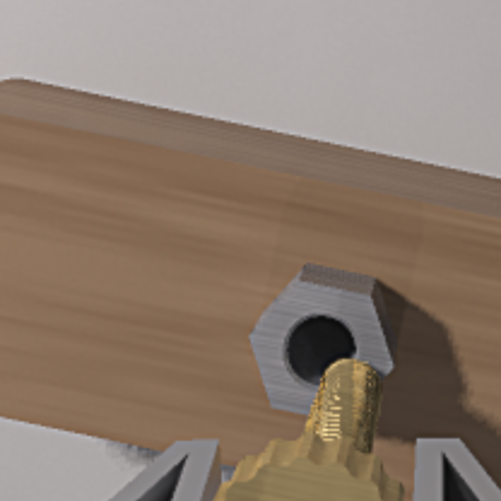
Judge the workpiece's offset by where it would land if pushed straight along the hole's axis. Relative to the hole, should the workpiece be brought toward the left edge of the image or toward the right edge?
It should be brought toward the left edge.

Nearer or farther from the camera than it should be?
farther
